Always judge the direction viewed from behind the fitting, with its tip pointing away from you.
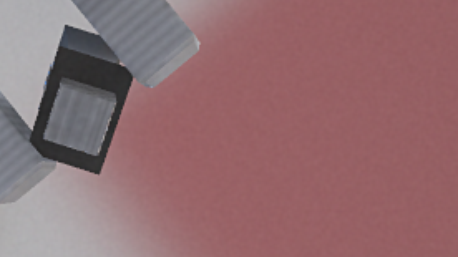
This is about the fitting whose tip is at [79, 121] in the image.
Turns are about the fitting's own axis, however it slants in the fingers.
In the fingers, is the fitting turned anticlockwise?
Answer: no
